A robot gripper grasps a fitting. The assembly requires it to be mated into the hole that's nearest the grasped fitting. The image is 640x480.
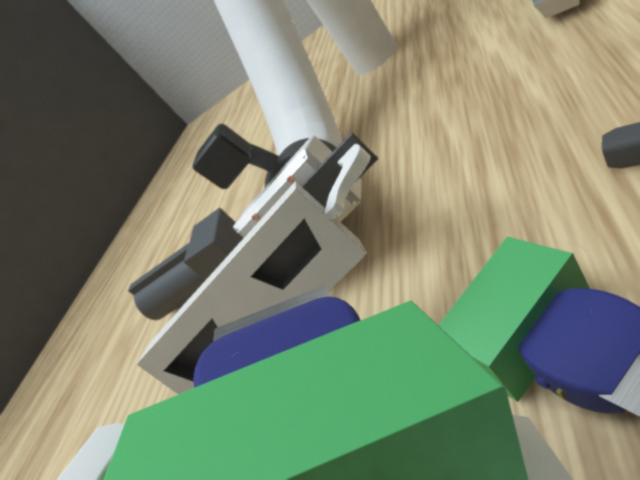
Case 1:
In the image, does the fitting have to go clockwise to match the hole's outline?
No.

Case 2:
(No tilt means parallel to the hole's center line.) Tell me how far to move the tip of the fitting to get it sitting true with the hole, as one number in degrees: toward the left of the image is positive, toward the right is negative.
-7.8°

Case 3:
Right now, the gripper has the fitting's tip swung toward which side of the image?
Left

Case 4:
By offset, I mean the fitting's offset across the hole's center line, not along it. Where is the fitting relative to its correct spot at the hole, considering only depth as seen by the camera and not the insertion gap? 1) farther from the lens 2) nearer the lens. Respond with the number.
1

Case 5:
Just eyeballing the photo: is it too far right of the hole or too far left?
It's too far left.

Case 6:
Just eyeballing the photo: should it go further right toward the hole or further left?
It should go further right.
